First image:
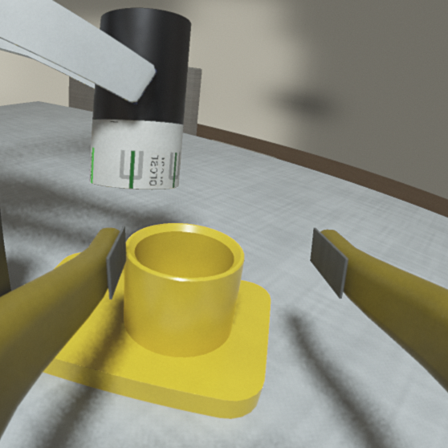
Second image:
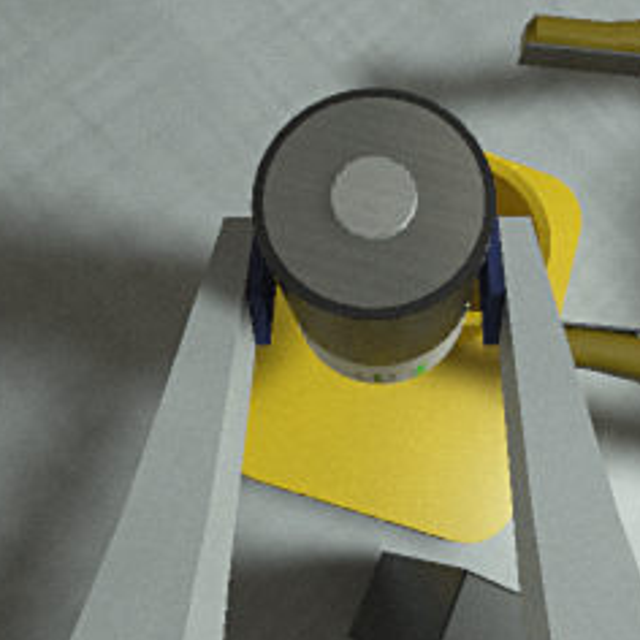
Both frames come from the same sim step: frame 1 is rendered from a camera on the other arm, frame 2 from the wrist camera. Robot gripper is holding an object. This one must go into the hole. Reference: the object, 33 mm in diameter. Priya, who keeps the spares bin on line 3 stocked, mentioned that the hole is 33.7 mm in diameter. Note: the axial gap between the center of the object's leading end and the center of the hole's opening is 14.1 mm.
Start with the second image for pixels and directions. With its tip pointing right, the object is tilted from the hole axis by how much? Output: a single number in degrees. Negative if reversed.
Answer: +12

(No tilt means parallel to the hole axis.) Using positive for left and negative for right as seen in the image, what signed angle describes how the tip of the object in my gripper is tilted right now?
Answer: -12°

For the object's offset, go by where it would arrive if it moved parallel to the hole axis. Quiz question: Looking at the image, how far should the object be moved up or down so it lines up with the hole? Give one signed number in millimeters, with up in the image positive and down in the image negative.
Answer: +18 mm

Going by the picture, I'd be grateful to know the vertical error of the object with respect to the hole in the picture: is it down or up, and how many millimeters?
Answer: Down, 18 mm

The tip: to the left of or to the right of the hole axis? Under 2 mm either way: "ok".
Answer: Left

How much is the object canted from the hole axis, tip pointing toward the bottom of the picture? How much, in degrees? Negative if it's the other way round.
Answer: +1

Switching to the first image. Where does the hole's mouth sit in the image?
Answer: [185, 247]

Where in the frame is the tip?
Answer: [133, 183]

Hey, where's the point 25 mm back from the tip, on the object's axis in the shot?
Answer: [138, 115]

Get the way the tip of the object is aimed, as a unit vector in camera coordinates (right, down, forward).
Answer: [-0.08, 0.96, 0.26]

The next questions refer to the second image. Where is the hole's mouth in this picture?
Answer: [468, 233]

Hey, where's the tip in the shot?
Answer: [380, 299]

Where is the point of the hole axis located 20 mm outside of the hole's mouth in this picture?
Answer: [496, 206]

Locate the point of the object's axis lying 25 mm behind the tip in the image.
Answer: [378, 267]

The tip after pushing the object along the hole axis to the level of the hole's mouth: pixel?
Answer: [368, 313]

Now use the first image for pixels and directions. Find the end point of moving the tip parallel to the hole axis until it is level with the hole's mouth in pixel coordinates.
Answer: [132, 218]
